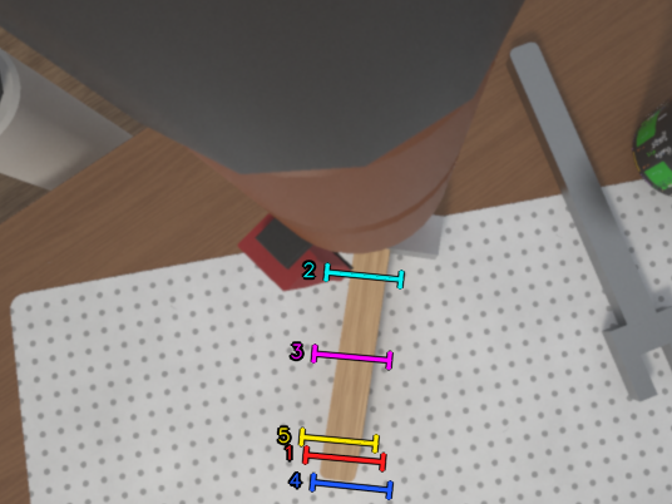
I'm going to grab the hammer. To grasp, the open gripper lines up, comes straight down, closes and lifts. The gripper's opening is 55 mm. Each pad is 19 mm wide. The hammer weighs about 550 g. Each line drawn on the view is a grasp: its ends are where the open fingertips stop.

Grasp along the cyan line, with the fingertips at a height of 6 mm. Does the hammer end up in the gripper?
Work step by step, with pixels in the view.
Open fingertips: (326, 272) and (400, 279)
Way in: clear.
The fingers overlap it by 14 mm from their tips.
Width at the pads: 25 mm
Once gripped, the pads press on it head-on.
Weight: about 550 g
Center of mass: (378, 242), 25 mm horizontally from the middle of where it's gripped
The pads can hold that.
Answer: Yes.
